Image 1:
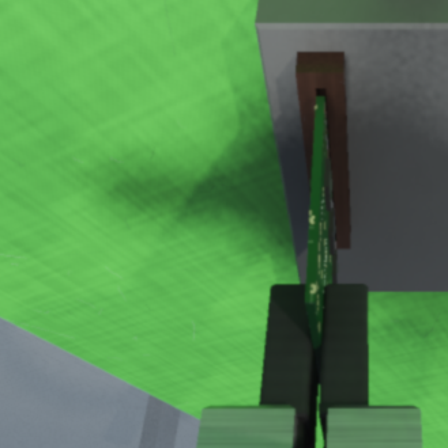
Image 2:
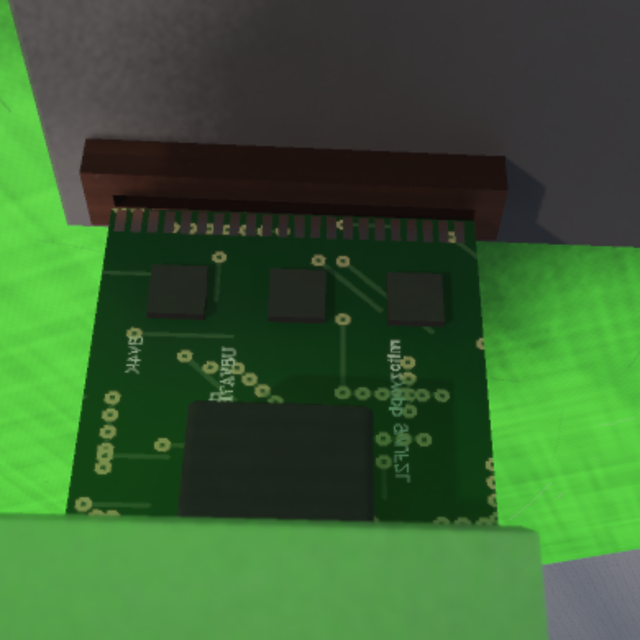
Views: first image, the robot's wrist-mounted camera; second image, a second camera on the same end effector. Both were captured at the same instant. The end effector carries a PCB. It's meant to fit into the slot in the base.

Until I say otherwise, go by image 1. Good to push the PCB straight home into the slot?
Yes. It's lined up and straight, so push it straight in.
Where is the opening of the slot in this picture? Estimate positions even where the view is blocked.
[327, 175]
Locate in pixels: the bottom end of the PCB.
[327, 181]
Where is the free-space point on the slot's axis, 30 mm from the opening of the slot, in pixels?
[322, 287]
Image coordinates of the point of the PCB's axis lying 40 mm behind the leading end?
[321, 339]
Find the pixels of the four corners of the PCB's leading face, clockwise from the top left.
[316, 97], [324, 96], [335, 243], [329, 243]
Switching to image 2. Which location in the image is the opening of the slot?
[295, 208]
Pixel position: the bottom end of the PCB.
[294, 218]
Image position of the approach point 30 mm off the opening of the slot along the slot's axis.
[287, 404]
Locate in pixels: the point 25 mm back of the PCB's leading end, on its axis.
[289, 380]
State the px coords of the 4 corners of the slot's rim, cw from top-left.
[112, 195], [476, 209], [473, 220], [114, 206]
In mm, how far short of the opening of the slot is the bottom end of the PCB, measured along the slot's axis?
1.7 mm
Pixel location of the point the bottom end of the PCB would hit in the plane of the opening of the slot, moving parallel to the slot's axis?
[294, 208]
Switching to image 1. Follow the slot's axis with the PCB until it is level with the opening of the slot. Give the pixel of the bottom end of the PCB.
[327, 175]
